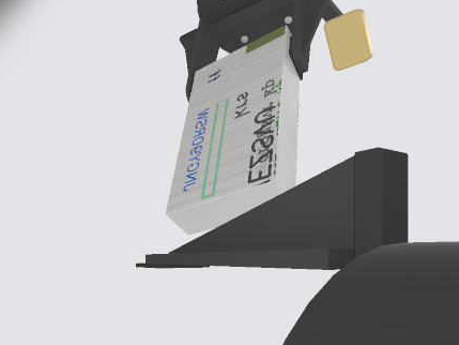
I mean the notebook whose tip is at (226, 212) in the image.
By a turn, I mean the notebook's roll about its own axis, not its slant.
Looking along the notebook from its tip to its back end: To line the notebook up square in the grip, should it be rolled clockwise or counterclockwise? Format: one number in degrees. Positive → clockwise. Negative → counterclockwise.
4
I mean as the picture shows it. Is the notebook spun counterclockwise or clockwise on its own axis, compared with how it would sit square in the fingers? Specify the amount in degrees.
4° counterclockwise
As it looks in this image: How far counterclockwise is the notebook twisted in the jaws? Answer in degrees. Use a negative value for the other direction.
4
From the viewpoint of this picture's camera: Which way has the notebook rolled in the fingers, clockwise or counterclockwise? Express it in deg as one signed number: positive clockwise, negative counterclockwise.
-4
